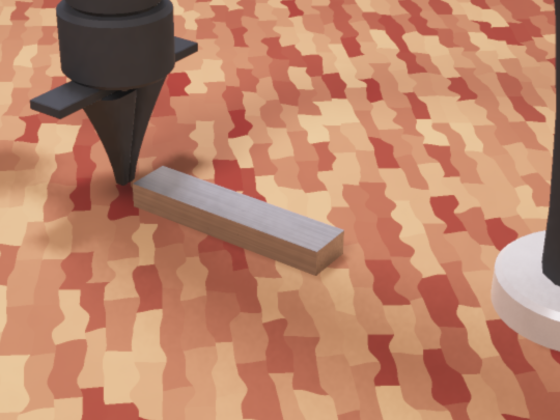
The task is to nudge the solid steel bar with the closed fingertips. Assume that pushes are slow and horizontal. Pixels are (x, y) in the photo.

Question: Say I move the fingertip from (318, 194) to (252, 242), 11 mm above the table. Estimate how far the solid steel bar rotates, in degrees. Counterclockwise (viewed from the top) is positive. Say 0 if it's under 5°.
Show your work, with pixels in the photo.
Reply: In the photo, it goes mostly left.
The center of mass is at (234, 217). Projected to the push's height, it's at (234, 212).
The push's line passes below the center of mass.
Pushing left, below the center of mass, turns it clockwise.
Answer: -33
